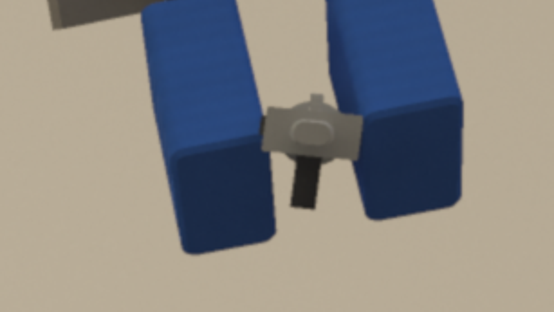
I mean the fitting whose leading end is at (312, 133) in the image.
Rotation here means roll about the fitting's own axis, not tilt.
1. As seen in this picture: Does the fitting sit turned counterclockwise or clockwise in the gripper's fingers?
Clockwise
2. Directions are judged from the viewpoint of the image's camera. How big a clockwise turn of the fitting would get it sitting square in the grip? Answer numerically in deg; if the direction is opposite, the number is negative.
-17
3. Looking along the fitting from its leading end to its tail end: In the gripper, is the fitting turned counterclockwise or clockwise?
Clockwise
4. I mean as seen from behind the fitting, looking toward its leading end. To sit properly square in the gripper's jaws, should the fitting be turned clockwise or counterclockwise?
Clockwise
